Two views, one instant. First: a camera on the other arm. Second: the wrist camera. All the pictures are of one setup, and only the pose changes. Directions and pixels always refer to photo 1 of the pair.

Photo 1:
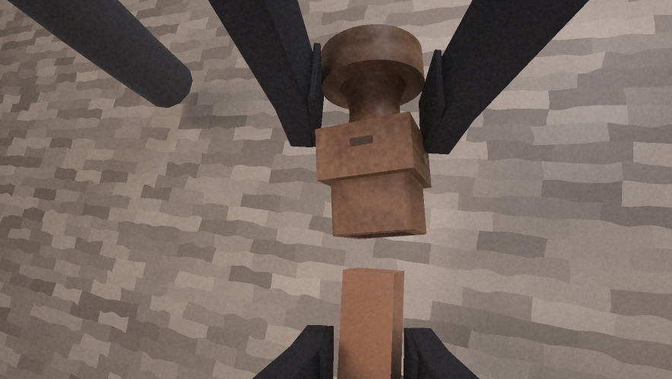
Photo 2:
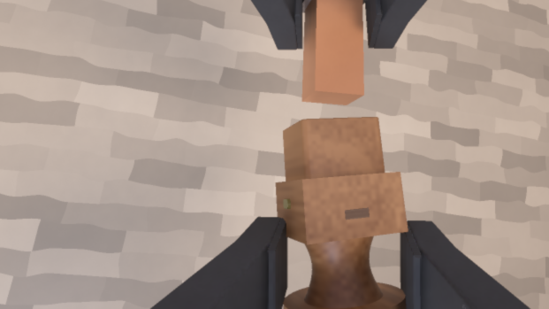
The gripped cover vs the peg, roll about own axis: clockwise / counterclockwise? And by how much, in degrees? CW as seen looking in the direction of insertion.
Clockwise, 1.8°
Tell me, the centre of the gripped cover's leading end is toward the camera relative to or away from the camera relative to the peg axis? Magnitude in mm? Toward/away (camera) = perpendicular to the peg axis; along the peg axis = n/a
Toward, 15.3 mm
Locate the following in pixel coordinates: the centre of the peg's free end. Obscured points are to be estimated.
[374, 270]
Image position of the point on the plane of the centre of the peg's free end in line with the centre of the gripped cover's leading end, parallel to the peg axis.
[380, 273]
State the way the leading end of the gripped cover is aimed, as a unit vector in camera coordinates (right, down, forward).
[0.05, 0.99, -0.17]
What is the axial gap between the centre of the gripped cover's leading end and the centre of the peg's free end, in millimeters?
11.7 mm

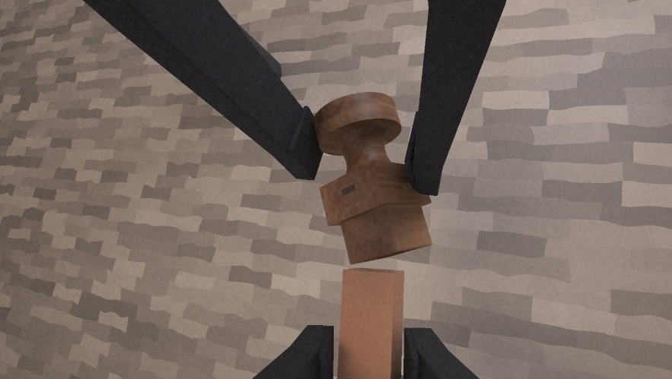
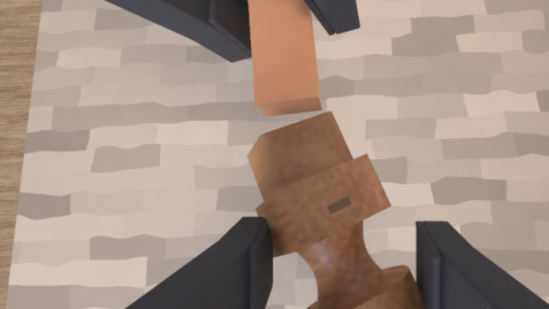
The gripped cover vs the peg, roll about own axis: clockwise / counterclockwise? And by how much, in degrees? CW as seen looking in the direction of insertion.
Clockwise, 23.2°
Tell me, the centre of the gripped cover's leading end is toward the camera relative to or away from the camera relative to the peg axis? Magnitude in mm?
Away, 11.6 mm
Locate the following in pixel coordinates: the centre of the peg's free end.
[374, 270]
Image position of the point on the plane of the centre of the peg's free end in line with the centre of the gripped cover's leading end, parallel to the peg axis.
[391, 269]
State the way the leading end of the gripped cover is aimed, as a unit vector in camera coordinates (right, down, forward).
[0.24, 0.95, -0.22]
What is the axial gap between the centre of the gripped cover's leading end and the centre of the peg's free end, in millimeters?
5.4 mm

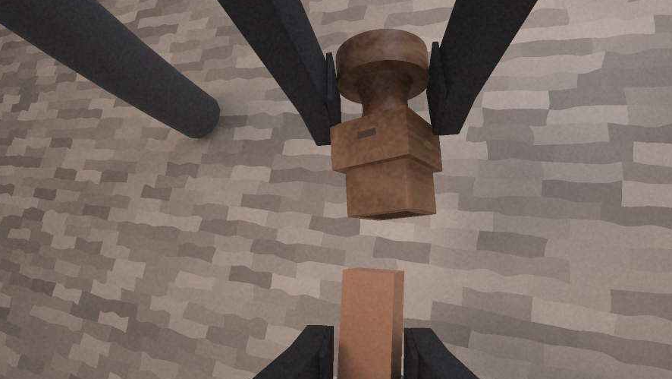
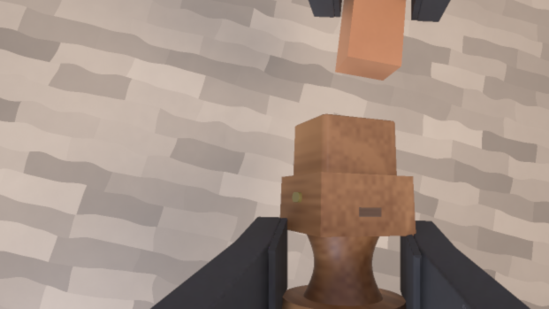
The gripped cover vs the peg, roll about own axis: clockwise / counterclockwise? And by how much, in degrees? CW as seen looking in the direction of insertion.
Clockwise, 13.2°
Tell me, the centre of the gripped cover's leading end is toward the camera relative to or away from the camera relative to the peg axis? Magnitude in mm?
Toward, 1.5 mm
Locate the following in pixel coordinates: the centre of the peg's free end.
[374, 270]
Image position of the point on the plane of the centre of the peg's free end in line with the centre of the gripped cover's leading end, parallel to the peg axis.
[391, 271]
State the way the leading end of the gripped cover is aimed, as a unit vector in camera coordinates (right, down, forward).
[0.06, 0.99, -0.15]
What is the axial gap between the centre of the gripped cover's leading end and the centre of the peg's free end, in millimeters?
19.0 mm

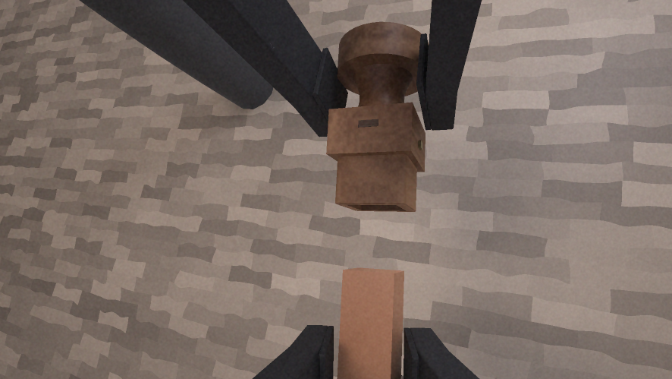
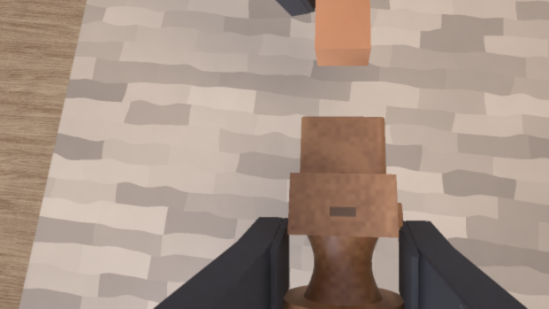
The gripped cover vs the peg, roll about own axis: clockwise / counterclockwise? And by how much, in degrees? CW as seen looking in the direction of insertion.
0.0°
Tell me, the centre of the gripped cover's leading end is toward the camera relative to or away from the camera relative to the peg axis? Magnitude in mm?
0.0 mm
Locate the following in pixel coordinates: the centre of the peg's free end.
[374, 270]
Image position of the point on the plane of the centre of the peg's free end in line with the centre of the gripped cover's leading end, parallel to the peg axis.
[374, 270]
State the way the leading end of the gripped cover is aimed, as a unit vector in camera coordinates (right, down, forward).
[-0.05, 0.99, -0.13]
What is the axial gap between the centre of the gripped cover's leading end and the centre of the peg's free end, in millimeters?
21.6 mm
